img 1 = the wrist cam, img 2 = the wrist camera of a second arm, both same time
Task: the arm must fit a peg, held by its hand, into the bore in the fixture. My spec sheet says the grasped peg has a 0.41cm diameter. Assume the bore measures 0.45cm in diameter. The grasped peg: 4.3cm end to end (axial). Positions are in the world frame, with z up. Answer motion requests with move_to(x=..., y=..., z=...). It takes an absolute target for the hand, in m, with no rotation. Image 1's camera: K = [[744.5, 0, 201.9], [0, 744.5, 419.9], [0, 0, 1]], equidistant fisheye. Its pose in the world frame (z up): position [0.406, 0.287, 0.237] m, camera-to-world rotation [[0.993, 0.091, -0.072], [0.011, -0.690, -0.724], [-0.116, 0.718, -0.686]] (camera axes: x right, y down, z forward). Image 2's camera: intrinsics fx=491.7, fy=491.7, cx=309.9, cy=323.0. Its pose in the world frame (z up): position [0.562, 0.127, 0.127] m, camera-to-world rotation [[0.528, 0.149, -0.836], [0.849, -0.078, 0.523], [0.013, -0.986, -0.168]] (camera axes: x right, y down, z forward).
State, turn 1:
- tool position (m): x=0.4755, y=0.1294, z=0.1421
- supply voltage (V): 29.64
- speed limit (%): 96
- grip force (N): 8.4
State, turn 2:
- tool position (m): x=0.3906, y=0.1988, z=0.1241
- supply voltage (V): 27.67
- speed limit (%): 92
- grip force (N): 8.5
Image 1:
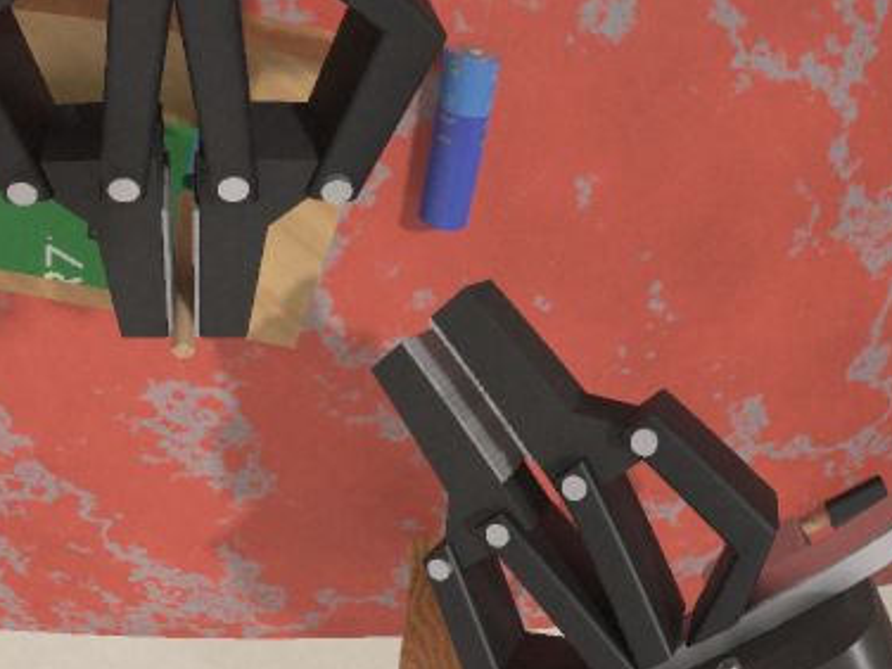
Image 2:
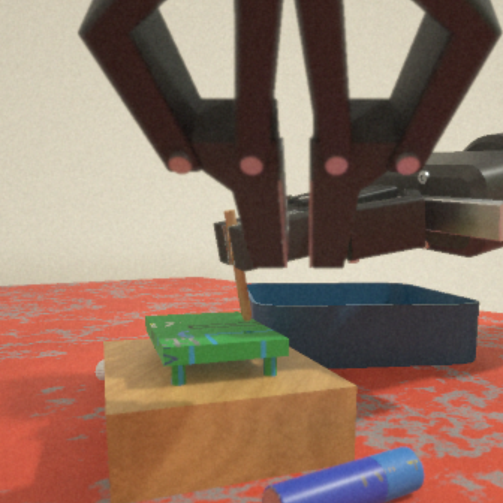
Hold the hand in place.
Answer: move_to(x=0.3906, y=0.1988, z=0.1241)

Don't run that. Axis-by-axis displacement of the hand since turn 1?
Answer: x=-0.0849, y=0.0694, z=-0.0180
